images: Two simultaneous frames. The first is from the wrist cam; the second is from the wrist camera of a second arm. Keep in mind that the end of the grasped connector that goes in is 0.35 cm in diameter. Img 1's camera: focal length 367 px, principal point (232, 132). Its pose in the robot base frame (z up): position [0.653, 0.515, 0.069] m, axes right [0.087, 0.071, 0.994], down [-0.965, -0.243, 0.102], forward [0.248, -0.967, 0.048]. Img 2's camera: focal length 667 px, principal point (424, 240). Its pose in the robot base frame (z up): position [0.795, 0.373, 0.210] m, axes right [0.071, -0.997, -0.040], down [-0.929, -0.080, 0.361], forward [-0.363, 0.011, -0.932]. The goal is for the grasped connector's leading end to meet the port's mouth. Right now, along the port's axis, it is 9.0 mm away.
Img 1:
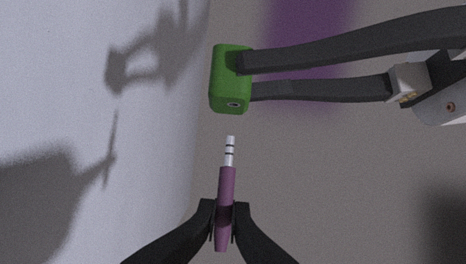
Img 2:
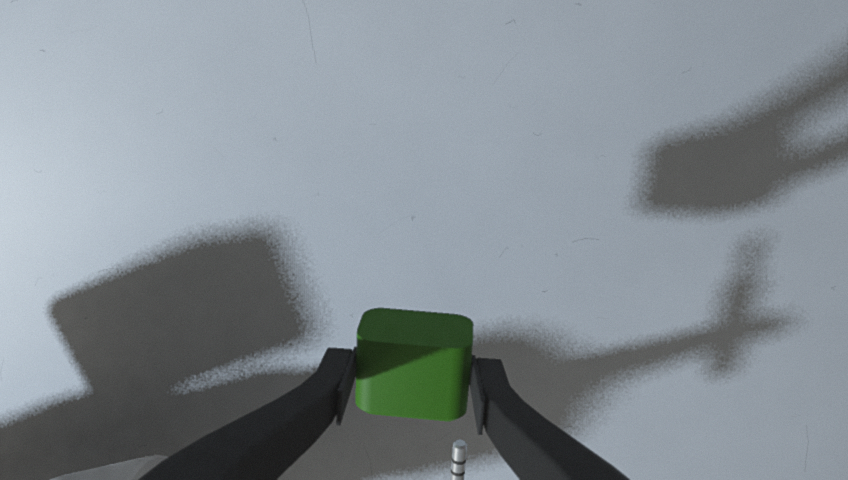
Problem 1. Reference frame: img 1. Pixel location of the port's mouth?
(233, 104)
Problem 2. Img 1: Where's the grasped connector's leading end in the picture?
(230, 135)
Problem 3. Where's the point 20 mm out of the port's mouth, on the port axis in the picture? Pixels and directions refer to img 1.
(229, 154)
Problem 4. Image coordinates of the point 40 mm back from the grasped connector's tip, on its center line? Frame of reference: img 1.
(222, 231)
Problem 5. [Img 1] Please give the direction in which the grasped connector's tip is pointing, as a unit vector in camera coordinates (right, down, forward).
[0.09, -0.97, 0.23]
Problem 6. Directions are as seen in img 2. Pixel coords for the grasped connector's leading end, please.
(460, 442)
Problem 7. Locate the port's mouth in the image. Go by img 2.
(399, 405)
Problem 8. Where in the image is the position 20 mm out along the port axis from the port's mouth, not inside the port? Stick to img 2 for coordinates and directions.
(396, 473)
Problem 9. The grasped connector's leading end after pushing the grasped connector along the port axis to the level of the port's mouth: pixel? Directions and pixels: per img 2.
(463, 411)
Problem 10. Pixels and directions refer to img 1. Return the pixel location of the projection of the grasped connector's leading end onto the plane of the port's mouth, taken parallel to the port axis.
(232, 115)
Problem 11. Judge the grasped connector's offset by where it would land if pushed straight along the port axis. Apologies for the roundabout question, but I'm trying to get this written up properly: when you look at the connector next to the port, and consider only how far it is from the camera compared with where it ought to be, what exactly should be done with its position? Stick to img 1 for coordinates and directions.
Move it closer to the camera
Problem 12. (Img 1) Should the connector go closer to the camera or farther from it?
Closer
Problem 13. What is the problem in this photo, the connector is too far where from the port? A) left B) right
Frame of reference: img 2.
B
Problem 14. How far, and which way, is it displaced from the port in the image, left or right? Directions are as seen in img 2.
15.3 mm right
